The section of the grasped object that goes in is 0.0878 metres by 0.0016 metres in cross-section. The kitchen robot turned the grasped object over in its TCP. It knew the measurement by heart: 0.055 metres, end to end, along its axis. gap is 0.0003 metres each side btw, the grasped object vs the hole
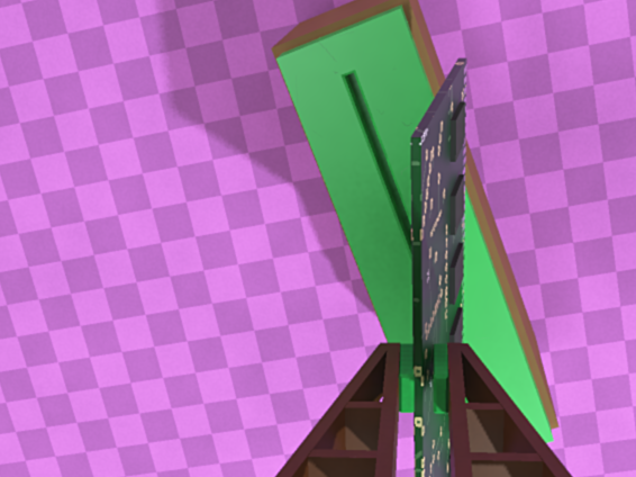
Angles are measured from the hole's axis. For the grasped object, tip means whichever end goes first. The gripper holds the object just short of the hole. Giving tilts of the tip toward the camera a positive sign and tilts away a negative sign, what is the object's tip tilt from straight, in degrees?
+4.4°
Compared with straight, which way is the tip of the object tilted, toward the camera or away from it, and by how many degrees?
Toward the camera, 4.4°
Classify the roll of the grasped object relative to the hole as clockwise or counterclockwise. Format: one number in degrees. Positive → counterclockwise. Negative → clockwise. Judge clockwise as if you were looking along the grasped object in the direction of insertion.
-19.6
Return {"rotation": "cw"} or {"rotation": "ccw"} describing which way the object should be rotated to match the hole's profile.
{"rotation": "ccw"}
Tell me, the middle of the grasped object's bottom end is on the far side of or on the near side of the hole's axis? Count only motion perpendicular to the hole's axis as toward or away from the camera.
near side
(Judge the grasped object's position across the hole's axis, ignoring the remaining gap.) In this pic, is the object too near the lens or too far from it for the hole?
Too near
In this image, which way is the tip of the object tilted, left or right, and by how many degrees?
Right, 9.2 degrees
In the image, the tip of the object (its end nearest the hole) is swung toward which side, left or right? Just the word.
right
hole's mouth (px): [420, 265]
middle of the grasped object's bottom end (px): [460, 269]
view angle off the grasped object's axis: 23.9°
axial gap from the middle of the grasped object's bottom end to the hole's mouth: 9.6 mm
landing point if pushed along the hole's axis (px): [459, 255]
